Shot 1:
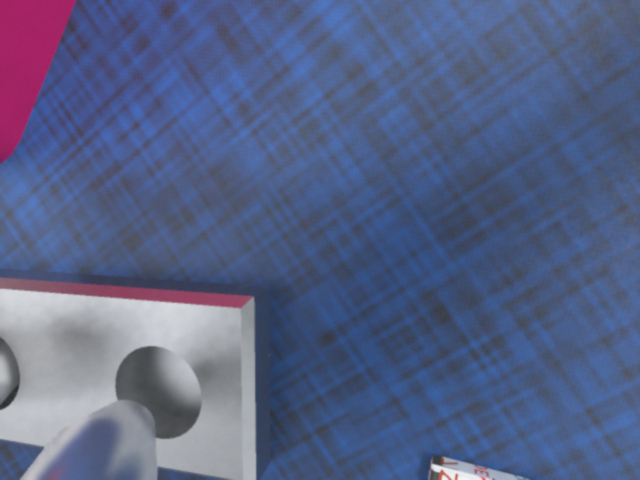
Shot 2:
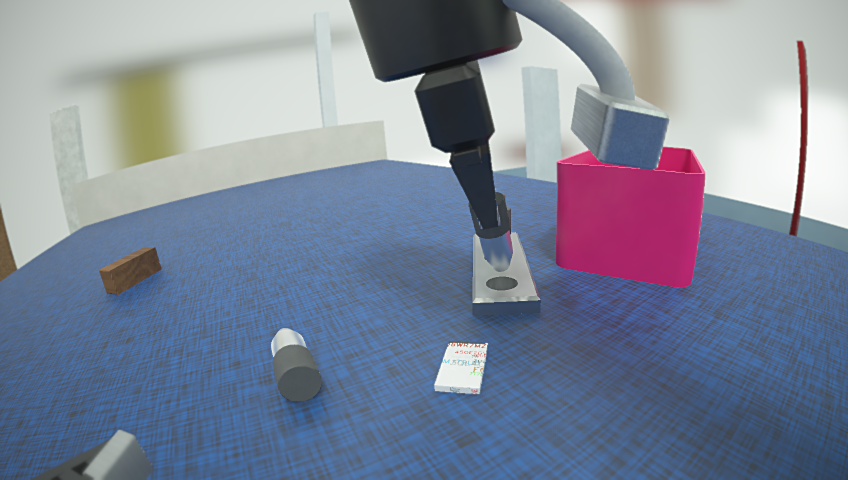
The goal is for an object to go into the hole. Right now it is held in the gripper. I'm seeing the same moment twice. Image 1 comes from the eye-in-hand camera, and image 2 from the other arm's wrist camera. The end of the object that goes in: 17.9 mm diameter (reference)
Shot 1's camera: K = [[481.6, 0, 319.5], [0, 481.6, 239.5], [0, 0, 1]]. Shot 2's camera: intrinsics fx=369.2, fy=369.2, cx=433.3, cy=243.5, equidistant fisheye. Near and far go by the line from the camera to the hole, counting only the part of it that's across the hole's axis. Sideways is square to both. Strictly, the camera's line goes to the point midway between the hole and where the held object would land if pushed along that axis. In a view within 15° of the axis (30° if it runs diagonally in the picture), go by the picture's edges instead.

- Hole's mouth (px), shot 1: (157,393)
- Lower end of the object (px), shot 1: (128,422)
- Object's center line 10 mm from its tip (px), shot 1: (103,464)
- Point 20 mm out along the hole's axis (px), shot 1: (88,445)
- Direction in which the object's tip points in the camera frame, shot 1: [0.02, -0.31, 0.95]
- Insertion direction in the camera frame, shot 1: [0.25, -0.13, 0.96]
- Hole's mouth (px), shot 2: (501,283)
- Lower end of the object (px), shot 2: (501,266)
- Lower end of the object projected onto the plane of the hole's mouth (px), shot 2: (501,284)
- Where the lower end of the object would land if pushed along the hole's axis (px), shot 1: (164,394)

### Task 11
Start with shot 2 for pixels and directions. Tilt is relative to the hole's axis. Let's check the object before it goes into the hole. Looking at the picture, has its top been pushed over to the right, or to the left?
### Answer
Left

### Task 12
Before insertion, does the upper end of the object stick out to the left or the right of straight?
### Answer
left

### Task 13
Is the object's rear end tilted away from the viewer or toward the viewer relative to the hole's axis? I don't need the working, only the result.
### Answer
Toward

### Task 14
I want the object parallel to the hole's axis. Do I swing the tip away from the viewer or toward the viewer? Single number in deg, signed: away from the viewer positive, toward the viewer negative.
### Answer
-14

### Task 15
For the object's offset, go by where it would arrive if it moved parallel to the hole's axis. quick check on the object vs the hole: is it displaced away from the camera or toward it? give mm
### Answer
toward the camera, 1.5 mm

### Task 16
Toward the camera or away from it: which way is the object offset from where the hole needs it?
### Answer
Toward
